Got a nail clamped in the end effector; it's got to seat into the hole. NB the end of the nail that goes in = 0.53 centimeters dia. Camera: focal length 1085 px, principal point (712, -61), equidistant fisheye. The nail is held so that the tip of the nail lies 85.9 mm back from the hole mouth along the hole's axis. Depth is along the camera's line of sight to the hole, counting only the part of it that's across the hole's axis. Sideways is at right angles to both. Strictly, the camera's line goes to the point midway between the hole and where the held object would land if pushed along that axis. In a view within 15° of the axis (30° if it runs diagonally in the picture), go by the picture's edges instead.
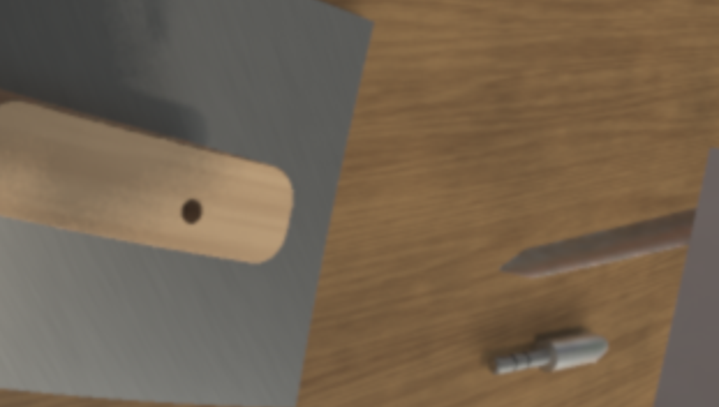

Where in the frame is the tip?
(501, 269)
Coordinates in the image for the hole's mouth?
(191, 211)
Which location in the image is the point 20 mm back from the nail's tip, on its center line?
(578, 252)
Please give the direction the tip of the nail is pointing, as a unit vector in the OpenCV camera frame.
[-0.76, 0.34, 0.55]
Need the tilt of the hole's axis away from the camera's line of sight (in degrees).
34°
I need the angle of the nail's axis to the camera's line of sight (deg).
41°
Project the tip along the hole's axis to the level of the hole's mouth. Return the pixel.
(229, 188)
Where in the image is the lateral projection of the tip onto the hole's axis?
(459, 304)
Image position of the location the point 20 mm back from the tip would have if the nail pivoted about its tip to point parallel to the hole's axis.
(590, 292)
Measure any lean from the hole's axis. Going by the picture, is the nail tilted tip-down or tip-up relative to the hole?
tip-down
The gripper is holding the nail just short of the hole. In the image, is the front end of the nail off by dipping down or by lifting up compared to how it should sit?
down
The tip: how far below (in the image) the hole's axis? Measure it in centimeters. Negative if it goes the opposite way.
-0.79
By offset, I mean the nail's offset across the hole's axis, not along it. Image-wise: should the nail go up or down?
Down
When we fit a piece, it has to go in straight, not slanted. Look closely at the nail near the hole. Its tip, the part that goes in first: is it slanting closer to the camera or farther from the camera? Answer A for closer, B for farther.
B
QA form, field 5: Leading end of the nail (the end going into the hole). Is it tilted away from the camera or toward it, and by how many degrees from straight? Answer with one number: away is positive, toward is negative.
13°
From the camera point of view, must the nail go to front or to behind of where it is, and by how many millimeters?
To front, 8.2 mm
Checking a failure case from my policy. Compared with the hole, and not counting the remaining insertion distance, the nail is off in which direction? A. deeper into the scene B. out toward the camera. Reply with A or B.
A
